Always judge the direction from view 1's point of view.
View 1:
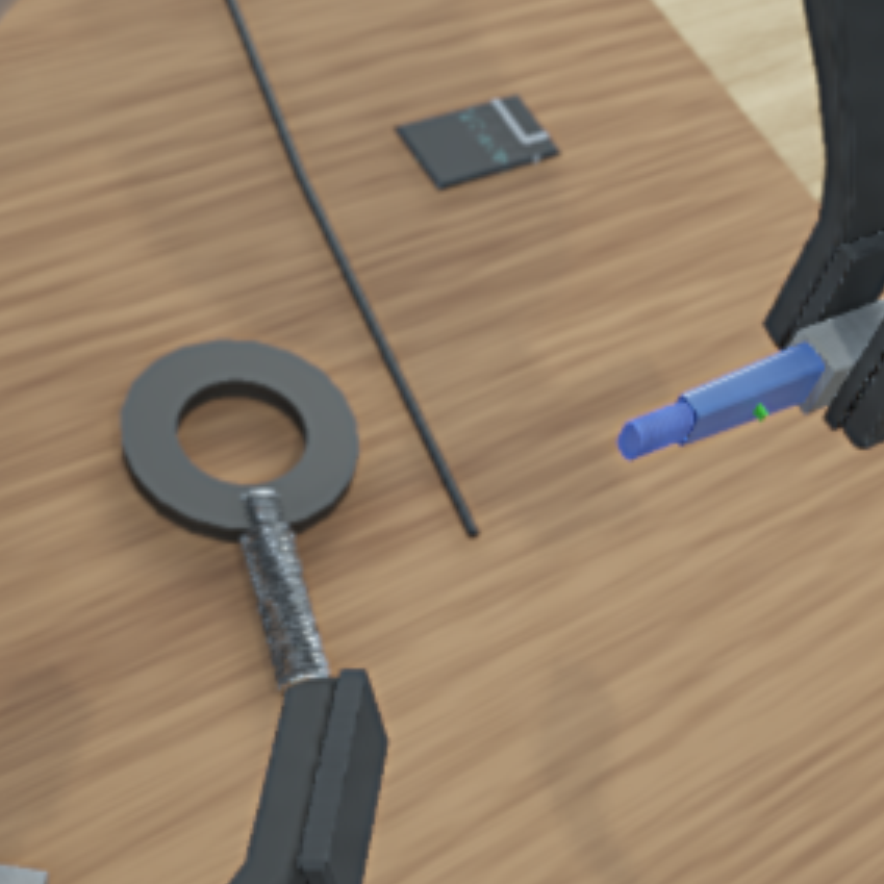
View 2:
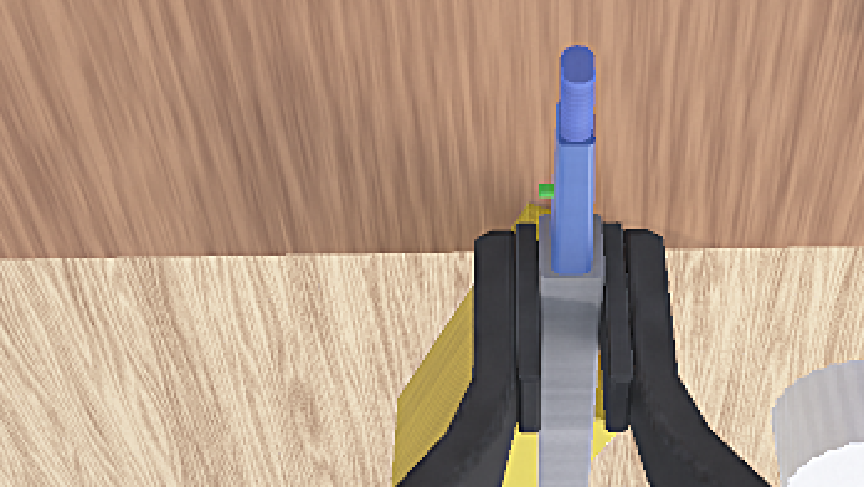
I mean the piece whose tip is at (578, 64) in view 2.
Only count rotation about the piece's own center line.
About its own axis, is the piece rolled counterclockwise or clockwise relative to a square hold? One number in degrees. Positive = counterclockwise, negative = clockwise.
-0.5
